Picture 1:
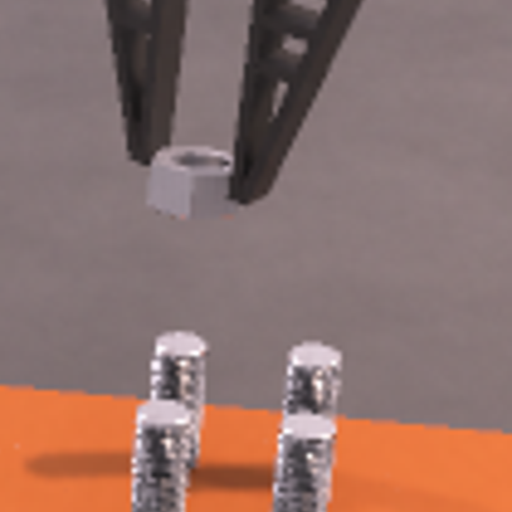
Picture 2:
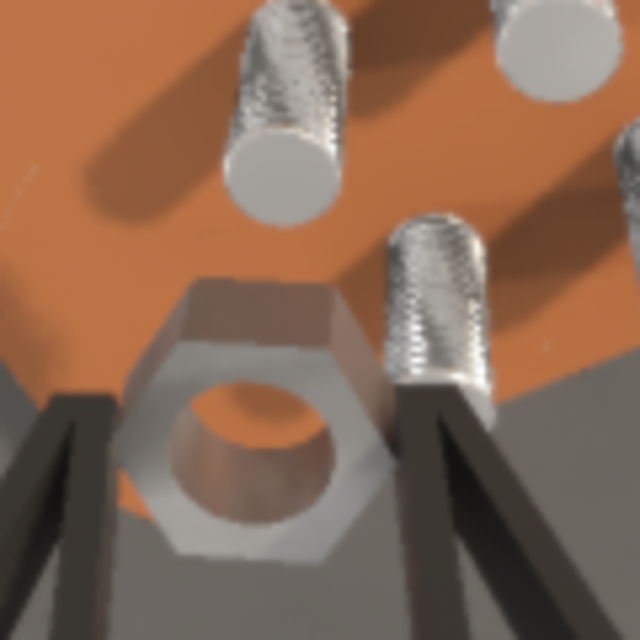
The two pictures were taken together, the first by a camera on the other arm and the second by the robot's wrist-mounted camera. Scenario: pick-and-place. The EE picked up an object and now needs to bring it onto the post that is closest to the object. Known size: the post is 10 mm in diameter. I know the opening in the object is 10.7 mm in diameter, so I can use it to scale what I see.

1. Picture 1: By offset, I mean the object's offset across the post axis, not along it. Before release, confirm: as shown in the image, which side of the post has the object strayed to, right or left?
Right

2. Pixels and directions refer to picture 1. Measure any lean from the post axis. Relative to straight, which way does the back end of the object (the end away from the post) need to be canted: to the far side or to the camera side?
Camera side

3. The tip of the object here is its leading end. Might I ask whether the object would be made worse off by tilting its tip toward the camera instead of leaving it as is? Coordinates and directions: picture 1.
Yes

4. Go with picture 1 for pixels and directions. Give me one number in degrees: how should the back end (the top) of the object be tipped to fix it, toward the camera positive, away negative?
+5°
